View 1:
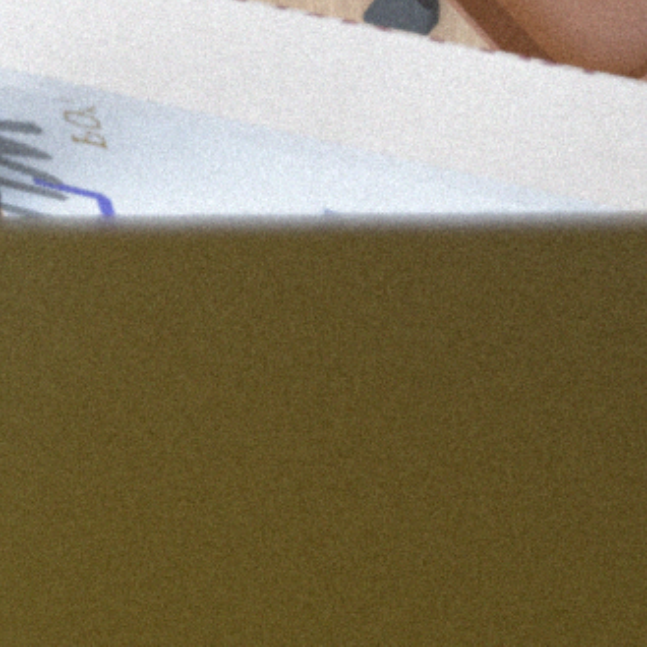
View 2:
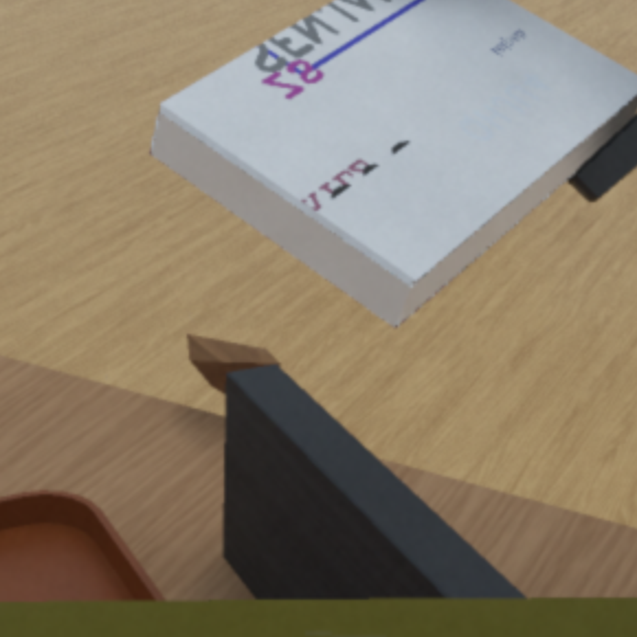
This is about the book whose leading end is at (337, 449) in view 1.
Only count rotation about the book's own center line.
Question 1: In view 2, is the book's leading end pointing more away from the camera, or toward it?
Toward
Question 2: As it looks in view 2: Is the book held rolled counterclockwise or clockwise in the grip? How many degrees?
Counterclockwise, 15°
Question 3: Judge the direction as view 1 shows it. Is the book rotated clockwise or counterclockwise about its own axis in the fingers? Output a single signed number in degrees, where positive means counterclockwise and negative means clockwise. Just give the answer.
-15
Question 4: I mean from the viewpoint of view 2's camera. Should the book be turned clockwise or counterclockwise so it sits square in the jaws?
Clockwise
